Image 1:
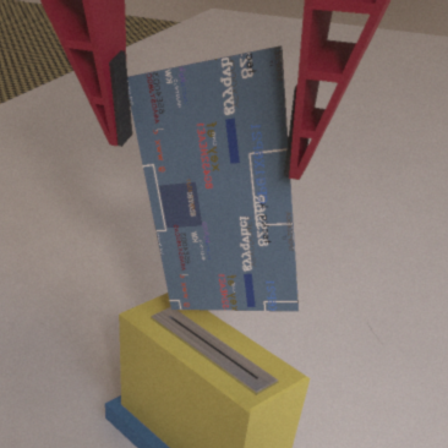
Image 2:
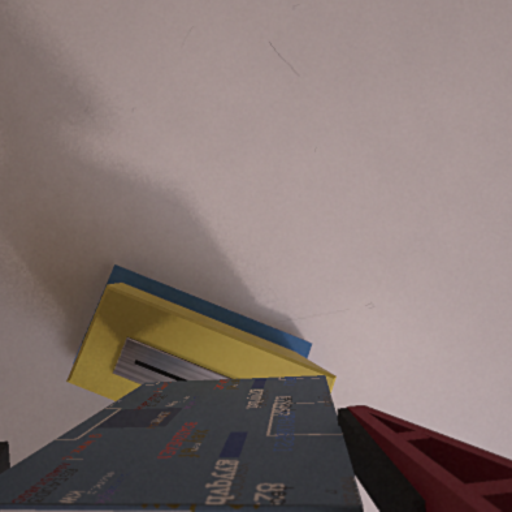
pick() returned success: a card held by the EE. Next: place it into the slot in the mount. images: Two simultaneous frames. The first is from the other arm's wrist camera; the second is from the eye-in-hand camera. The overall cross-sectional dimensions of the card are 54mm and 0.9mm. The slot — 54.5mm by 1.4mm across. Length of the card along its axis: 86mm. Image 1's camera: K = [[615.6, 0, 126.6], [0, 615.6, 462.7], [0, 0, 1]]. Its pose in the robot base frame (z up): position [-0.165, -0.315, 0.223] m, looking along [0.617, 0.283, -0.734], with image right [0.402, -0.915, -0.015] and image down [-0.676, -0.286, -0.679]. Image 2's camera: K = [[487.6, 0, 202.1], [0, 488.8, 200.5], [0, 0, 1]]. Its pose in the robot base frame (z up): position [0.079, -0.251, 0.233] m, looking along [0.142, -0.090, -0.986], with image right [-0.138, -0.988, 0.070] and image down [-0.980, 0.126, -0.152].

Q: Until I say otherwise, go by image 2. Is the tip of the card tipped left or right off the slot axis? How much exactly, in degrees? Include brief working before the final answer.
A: Tip at (232,380)
50 mm back along its center line: (199,427)
If it were straight, that would be at (266,433)
The difference has a component of 65.4 px left
At about 5.03 px/mm, that's 65.4 / 5.03 = 13.0 mm
Its back end leans asin(13.0 / 50) = 15° that way, so its tip points right
=> right, 15 degrees
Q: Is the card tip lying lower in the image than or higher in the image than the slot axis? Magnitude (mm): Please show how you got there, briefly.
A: Tip at (232,380), slot at (212,392)
Gap along the axis ≈ 14.8 mm
Pushed straight in, it lands at (226,370)
Its miss has a component of 21.5 px toward the top of the picture
Scale that way ≈ 3.21 px/mm
Offset = 21.5 / 3.21 = 6.7 mm
=> higher, 6.7 mm
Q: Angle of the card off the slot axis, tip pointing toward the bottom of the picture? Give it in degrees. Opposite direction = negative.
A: 1
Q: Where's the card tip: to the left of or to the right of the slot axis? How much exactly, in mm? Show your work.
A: Tip at (232,380), slot at (212,392)
Gap along the axis ≈ 14.8 mm
Pushed straight in, it lands at (226,370)
Its miss has a component of 14.0 px right
Scale that way ≈ 3.05 px/mm
Offset = 14.0 / 3.05 = 4.6 mm
=> right, 4.6 mm
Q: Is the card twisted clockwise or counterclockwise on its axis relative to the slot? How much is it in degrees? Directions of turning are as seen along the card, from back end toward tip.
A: counterclockwise, 26 degrees
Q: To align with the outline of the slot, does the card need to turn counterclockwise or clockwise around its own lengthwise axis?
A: clockwise
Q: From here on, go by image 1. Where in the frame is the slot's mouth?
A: (210,345)
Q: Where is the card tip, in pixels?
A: (231,310)
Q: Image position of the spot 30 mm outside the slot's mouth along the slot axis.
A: (217,280)
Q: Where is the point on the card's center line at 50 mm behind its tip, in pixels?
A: (214,180)
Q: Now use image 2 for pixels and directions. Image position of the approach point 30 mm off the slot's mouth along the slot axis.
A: (223,419)
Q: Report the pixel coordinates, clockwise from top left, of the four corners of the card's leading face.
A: (150,382), (320,375), (320,378), (150,385)
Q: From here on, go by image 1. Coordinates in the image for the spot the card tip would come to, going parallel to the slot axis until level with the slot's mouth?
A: (227,340)
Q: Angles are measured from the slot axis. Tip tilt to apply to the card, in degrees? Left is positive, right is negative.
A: +14°
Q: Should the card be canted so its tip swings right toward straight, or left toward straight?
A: Left
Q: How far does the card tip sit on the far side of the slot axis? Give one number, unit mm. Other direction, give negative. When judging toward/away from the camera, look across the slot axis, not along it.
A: 4.5
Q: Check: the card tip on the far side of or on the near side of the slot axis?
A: far side
